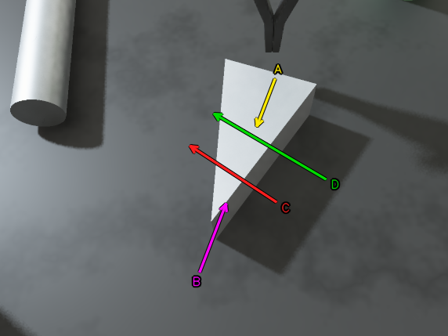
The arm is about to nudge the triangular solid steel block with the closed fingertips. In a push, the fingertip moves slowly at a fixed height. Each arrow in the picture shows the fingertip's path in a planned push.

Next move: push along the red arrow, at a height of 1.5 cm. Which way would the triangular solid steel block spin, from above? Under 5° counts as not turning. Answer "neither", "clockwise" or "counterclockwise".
clockwise
